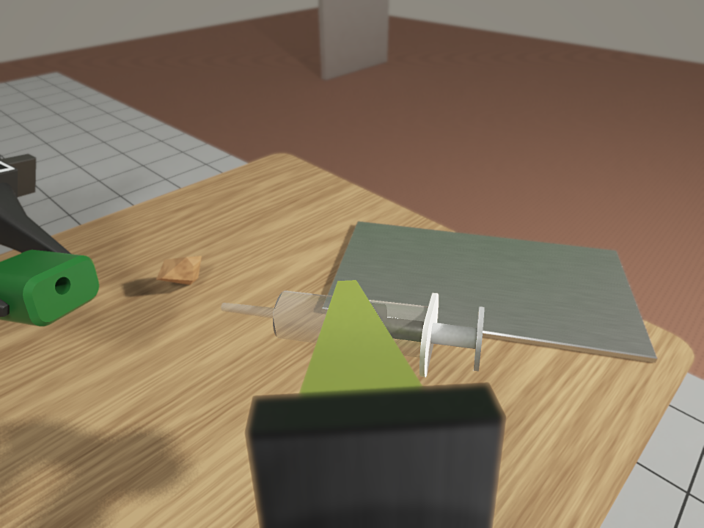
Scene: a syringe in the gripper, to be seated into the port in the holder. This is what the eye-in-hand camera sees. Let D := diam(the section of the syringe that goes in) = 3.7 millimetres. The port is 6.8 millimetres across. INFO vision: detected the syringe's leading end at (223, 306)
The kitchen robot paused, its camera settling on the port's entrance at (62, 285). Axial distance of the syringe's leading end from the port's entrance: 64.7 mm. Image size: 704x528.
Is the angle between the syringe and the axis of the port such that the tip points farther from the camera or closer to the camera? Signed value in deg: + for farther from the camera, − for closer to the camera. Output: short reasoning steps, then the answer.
If it were straight, the syringe would be seen about 59° from end-on
It's seen about 60° from end-on
Its back end leans 60 - 59 = 1° farther from the camera, so its tip points closer to the camera
So: -1
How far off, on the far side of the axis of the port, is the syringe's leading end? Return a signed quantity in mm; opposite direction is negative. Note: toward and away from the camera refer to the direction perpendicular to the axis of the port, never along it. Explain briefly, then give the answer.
Tip at (223, 306), port at (62, 285)
Gap along the axis ≈ 64.7 mm
Pushed straight in, it lands at (78, 287)
Its miss has a component of 15.8 px farther from the camera
Scale that way ≈ 2.2 px/mm
Offset = 15.8 / 2.2 = 7.2 mm
So: 7.2
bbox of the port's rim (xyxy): [54, 276, 70, 294]
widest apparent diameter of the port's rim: 18 px
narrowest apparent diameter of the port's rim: 15 px
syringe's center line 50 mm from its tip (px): (359, 323)
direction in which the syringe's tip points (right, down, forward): [-0.96, -0.09, 0.26]
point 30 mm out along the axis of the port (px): (128, 294)
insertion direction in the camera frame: [-0.96, -0.09, 0.28]
